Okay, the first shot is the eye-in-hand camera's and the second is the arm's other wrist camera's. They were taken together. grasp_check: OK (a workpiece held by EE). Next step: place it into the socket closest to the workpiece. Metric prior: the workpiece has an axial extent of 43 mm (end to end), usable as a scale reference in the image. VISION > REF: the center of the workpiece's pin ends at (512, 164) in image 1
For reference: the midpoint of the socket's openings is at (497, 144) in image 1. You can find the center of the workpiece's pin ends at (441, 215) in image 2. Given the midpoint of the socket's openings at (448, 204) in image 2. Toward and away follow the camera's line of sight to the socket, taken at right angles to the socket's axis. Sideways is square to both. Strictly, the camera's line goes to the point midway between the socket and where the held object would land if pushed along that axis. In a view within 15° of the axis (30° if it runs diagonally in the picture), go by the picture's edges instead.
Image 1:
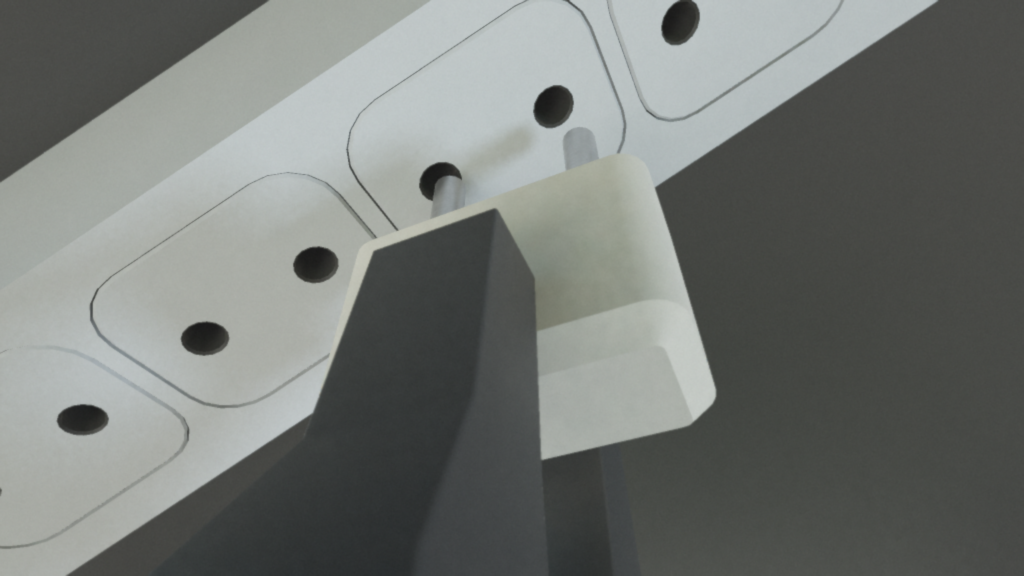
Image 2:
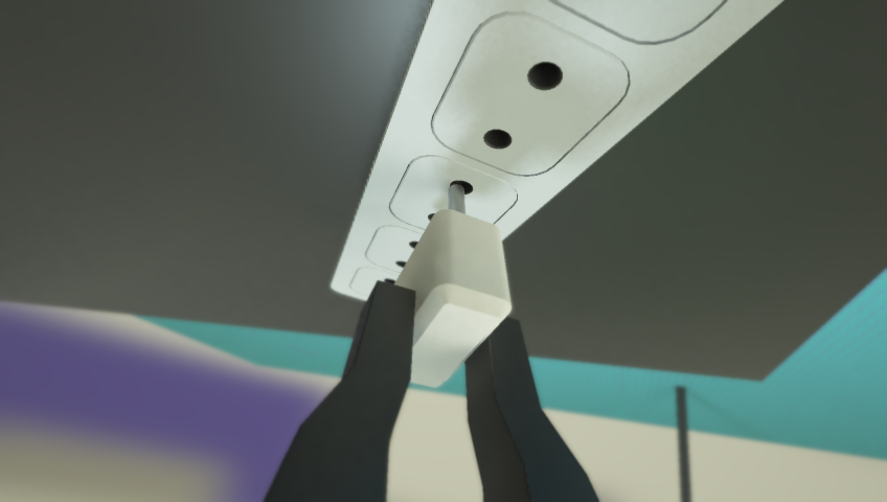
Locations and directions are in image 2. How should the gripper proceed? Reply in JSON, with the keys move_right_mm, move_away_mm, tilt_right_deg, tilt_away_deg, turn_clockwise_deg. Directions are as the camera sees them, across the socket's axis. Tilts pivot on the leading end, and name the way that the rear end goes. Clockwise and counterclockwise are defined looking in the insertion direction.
{"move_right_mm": 1.4, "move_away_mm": 0.2, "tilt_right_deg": -9, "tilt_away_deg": 20, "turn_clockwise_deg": -3}
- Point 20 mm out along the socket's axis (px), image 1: (554, 212)
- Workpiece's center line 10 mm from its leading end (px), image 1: (512, 207)
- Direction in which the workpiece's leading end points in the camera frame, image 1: [0.00, -0.68, 0.73]
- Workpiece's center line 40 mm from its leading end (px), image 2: (440, 338)
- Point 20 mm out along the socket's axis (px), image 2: (434, 267)
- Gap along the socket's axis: 4.2 mm
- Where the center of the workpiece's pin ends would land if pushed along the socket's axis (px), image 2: (443, 202)
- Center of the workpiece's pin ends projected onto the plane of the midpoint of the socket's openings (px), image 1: (502, 151)
